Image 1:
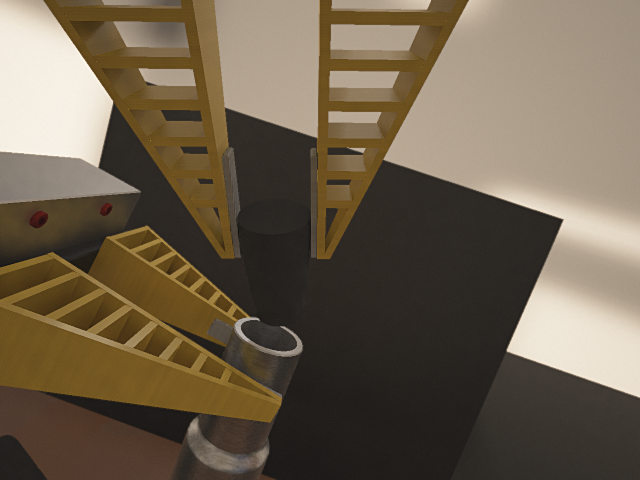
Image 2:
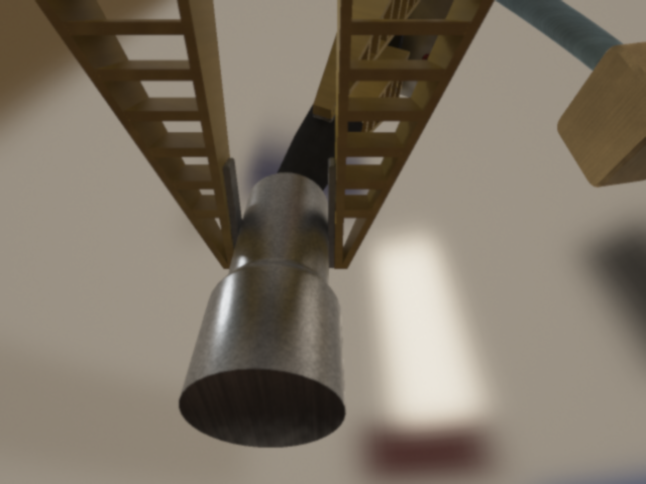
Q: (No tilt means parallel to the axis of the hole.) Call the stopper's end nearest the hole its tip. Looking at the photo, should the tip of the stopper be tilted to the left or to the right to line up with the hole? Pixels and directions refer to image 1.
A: To the left.
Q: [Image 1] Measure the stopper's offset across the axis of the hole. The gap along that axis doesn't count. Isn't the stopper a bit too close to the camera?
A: Yes
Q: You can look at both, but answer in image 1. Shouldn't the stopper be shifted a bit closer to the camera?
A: No
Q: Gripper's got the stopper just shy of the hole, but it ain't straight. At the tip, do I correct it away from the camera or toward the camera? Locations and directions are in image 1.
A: Toward
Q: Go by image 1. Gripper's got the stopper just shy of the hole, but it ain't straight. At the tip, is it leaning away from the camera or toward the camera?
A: Away
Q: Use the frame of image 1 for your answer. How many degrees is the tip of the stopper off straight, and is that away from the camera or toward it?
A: 26°, away from the camera
